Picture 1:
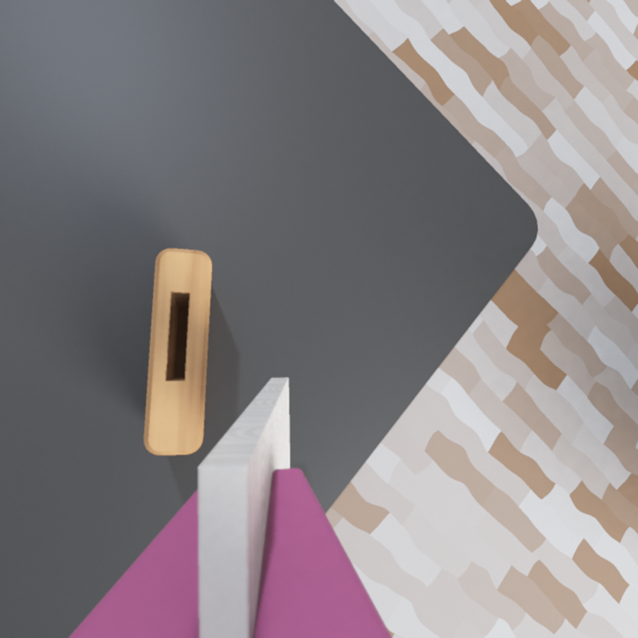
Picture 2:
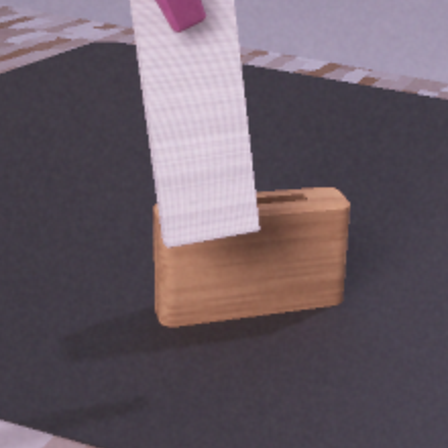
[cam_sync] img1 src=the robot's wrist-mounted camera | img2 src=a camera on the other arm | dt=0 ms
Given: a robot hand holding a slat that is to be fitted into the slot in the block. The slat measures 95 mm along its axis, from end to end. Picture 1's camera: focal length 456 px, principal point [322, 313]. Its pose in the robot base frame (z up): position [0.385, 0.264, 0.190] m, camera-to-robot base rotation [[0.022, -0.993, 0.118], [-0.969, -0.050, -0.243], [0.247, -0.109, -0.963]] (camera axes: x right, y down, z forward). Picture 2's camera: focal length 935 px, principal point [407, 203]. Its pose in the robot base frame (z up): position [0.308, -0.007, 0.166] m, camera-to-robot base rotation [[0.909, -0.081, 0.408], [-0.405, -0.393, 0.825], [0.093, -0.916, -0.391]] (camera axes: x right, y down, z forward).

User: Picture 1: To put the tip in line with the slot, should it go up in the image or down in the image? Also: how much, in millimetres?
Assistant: 26.8 mm up
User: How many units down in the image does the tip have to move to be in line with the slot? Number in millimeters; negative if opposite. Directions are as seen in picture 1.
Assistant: -26.8
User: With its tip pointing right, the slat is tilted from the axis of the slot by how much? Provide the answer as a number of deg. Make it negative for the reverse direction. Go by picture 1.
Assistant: +13
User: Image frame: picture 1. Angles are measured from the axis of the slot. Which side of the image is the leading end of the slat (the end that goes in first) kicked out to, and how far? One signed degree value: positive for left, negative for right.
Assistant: -13°
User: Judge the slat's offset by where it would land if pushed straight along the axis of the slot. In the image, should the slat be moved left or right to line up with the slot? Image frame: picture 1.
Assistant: Left
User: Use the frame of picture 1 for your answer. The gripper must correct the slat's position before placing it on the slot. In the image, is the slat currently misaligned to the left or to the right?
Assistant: To the right
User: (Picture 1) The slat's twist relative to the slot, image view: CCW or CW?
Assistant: CCW
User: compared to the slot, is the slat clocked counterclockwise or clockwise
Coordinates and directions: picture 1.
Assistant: counterclockwise
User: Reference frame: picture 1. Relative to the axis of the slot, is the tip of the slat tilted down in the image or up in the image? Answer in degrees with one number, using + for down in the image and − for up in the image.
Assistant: -4
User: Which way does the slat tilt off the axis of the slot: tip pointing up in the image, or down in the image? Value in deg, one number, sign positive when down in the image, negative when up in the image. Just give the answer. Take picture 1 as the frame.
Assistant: -4
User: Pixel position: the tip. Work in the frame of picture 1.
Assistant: [280, 421]
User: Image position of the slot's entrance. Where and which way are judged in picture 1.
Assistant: [177, 336]
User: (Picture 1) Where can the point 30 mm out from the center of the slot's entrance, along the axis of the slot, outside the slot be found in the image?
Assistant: [171, 329]
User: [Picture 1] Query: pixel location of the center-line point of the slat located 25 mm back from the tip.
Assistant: [274, 440]
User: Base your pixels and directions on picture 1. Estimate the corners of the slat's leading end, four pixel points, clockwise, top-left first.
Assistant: [271, 377], [288, 377], [289, 465], [272, 465]
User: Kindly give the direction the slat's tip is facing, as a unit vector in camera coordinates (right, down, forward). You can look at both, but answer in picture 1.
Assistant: [-0.02, 0.04, 1.00]
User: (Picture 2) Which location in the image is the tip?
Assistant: [212, 237]
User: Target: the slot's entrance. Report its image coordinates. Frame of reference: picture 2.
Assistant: [266, 199]
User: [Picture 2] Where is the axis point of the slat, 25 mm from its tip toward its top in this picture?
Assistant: [201, 154]
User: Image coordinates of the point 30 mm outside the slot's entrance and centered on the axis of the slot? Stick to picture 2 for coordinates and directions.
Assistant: [269, 114]
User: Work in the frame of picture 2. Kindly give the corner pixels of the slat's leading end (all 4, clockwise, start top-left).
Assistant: [163, 244], [254, 227], [259, 230], [167, 248]
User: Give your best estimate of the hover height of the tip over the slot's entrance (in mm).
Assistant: 4.1
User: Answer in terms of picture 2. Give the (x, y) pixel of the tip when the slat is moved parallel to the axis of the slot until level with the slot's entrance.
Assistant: [211, 249]
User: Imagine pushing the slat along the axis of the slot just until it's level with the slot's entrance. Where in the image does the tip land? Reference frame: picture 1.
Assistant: [278, 419]
